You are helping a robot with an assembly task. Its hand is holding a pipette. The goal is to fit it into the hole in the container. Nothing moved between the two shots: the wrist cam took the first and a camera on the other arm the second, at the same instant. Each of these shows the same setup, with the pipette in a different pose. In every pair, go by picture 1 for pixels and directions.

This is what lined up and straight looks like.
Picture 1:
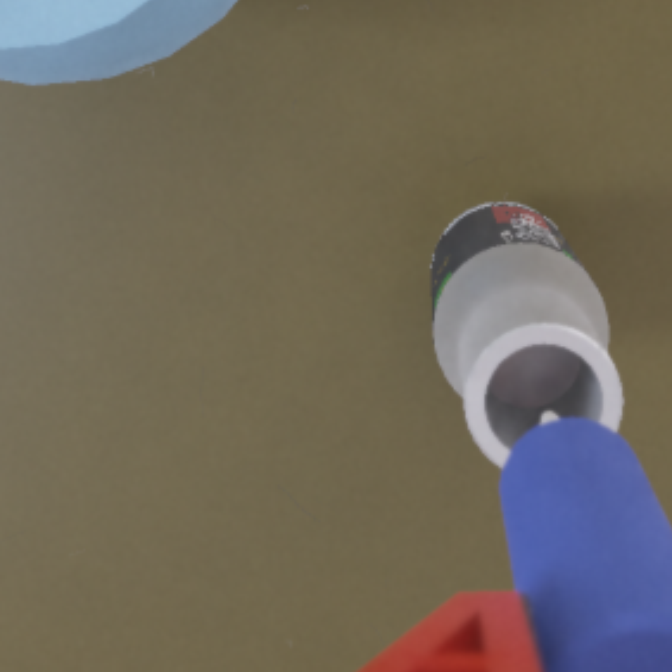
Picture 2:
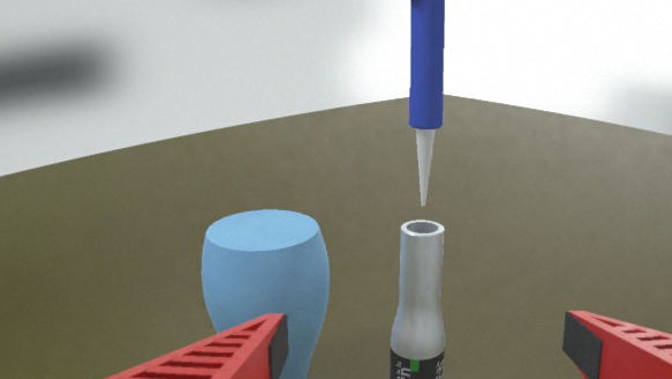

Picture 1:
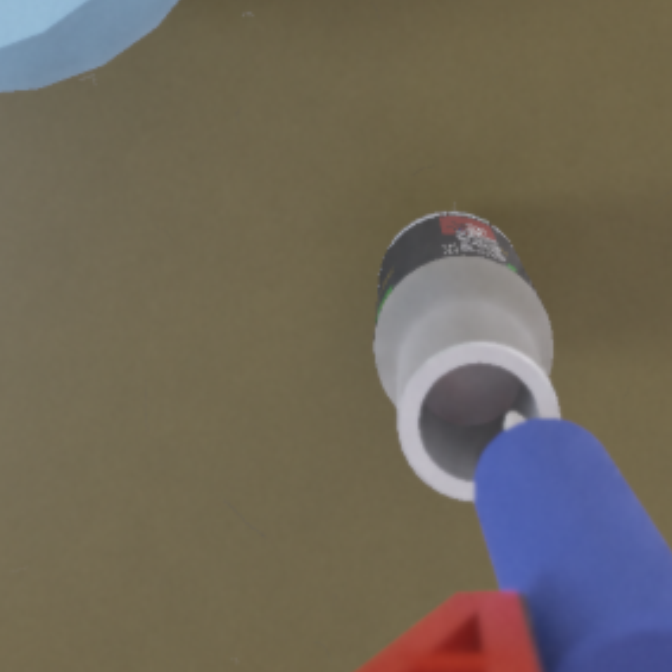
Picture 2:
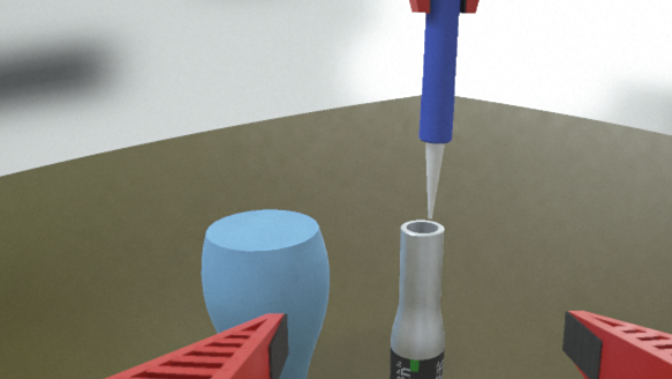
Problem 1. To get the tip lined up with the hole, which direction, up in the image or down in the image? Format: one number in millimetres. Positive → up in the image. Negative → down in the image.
-1
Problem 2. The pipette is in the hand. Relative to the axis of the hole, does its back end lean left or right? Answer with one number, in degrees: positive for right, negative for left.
+2
